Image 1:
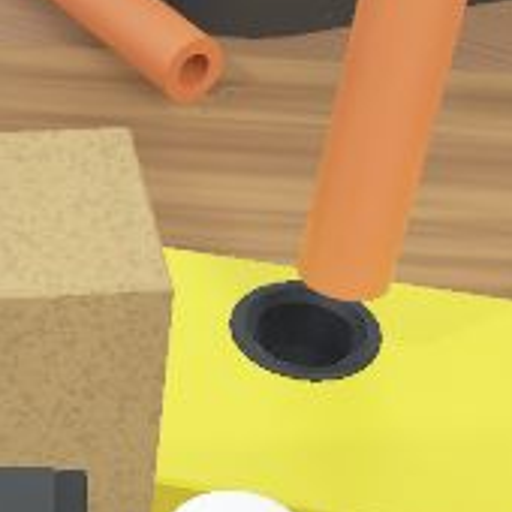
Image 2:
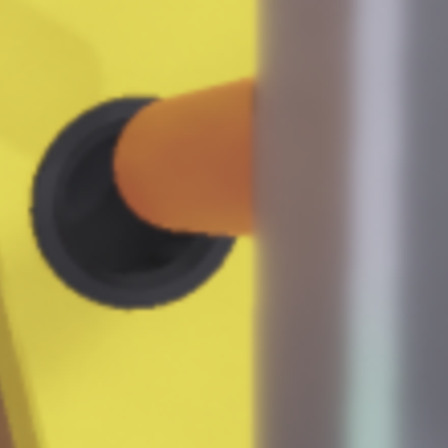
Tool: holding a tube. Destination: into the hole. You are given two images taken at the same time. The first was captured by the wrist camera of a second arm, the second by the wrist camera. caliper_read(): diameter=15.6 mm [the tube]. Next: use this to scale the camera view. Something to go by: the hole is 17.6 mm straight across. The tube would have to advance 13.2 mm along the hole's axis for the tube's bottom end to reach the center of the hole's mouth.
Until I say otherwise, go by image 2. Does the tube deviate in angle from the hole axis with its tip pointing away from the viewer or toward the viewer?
Away
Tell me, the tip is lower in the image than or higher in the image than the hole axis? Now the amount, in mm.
Higher, 5.0 mm
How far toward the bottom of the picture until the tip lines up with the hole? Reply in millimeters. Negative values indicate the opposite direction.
5.0
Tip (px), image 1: [343, 277]
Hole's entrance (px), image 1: [306, 326]
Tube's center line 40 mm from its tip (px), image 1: [399, 50]
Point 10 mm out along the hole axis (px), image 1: [314, 280]
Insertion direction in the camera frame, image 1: [-0.03, 0.75, 0.66]
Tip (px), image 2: [184, 162]
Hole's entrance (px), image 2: [139, 203]
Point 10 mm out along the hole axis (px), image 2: [167, 205]
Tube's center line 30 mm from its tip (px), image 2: [238, 158]
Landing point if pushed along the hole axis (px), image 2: [146, 162]
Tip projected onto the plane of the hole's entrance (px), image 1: [331, 337]
